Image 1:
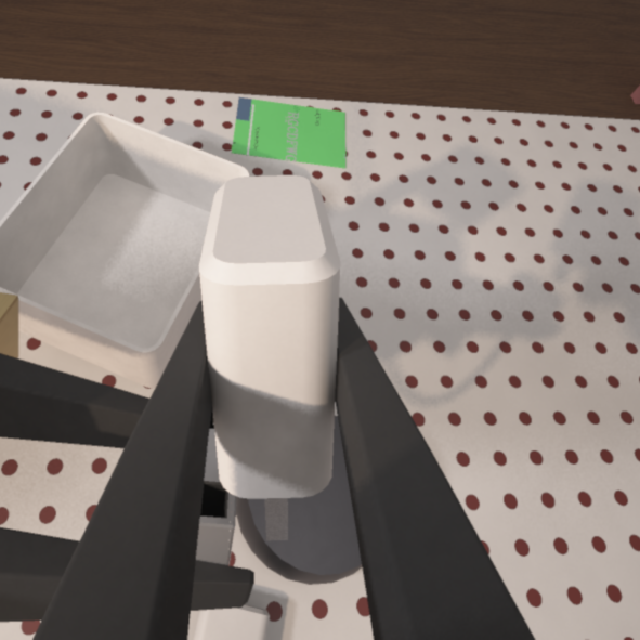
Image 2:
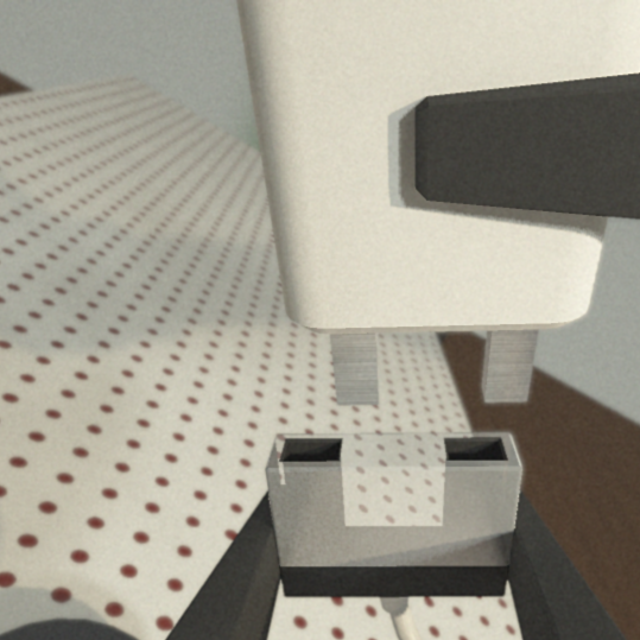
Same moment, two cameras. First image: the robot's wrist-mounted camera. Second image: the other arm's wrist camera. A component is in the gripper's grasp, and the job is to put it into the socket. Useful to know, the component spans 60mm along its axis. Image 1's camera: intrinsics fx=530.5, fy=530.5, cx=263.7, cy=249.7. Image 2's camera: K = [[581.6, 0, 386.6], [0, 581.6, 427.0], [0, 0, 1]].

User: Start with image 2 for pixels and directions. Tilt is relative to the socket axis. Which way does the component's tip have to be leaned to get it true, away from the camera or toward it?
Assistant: Toward
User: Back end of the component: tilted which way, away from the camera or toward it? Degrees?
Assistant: Toward the camera, 9°
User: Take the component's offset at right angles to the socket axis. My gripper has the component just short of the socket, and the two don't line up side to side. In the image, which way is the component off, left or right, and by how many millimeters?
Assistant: Right, 5.3 mm
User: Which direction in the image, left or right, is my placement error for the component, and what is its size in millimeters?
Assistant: Right, 5.3 mm
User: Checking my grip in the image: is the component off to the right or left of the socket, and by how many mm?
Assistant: Right, 5.3 mm
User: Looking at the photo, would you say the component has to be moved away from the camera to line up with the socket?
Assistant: No
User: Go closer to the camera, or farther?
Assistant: Closer.
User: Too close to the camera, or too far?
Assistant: Too far.
